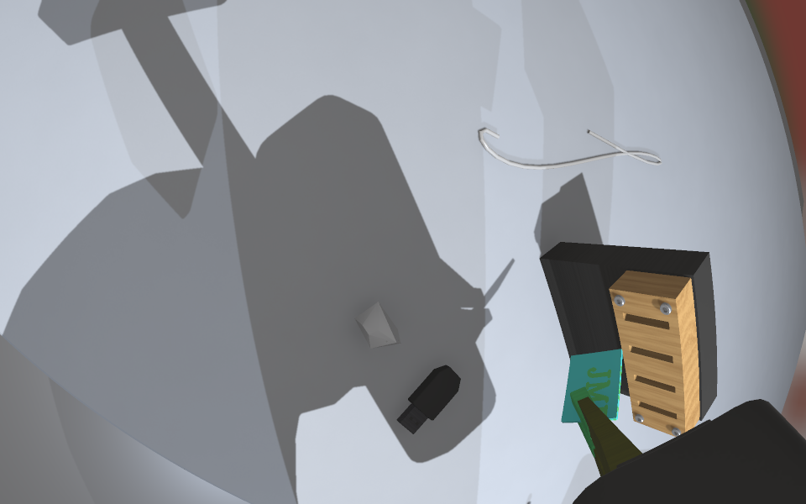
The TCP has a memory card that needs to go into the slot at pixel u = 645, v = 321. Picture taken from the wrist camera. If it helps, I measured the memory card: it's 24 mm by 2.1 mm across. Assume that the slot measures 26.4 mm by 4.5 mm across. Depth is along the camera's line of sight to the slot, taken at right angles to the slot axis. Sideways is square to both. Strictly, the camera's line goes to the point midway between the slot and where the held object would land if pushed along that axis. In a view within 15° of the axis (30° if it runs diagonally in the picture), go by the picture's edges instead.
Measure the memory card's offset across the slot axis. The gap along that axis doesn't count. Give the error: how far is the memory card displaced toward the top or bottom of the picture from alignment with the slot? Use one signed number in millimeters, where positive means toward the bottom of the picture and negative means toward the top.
-7.2 mm
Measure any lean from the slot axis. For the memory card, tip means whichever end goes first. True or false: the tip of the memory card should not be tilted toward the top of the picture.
True
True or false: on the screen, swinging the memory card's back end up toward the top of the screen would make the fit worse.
False
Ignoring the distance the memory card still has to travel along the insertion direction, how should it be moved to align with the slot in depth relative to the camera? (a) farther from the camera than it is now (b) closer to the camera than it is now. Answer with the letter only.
b
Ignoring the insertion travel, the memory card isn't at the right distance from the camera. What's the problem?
It's too far from the camera.
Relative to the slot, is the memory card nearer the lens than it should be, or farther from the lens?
Farther
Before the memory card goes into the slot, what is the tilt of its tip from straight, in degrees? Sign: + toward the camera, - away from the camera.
-2°
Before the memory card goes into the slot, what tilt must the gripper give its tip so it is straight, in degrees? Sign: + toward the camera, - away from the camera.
+2°
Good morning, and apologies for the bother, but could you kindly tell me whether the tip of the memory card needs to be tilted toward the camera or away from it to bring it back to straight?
Toward
